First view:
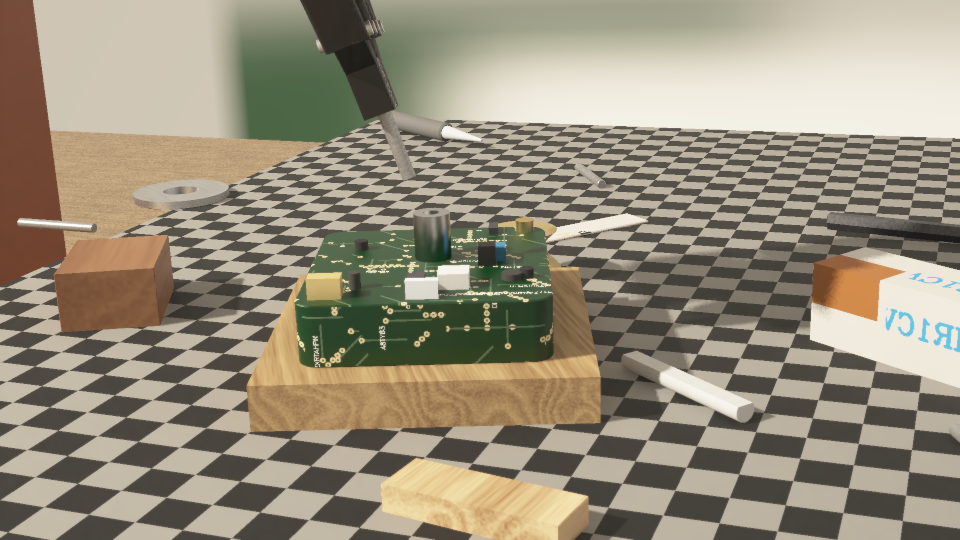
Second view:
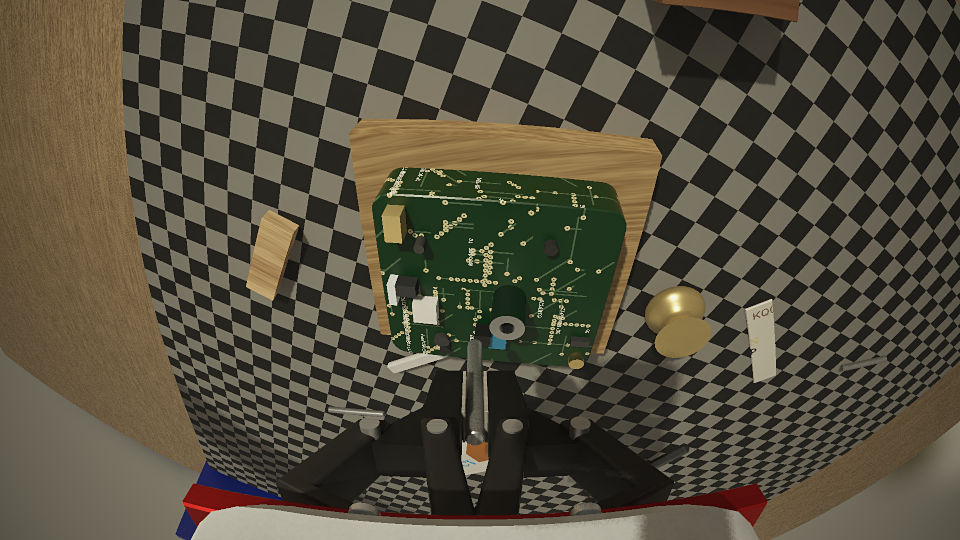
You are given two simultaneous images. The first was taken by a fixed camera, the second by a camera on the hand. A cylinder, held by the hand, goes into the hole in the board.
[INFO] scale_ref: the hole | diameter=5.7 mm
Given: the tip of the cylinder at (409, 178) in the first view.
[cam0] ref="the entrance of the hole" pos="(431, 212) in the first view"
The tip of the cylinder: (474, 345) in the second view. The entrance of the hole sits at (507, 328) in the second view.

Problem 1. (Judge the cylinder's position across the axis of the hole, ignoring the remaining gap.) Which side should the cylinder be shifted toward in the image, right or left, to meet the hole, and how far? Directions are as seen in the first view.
Right, 7 mm

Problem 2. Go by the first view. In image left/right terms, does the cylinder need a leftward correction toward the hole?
No

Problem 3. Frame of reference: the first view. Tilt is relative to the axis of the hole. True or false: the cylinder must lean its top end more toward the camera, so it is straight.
True

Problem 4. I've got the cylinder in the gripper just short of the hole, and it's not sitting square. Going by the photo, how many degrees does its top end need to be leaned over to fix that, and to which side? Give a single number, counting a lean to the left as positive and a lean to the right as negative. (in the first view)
-18°

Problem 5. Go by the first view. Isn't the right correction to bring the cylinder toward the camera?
No
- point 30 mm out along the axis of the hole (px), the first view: (427, 126)
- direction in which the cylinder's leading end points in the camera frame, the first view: [0.35, 0.92, 0.18]
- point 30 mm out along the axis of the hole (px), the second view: (501, 398)
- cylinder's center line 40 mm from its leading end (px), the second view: (474, 427)
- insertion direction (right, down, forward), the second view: [0.11, -0.64, 0.76]
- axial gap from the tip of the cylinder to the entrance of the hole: 14 mm
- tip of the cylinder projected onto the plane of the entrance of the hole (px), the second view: (479, 314)
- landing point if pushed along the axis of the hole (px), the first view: (411, 220)
